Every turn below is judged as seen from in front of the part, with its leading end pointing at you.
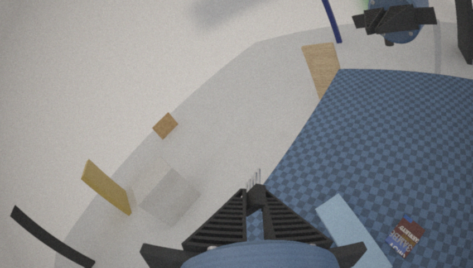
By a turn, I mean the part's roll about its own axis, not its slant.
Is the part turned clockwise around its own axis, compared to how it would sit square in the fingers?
no

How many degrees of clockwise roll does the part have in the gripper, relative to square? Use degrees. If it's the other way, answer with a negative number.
-18
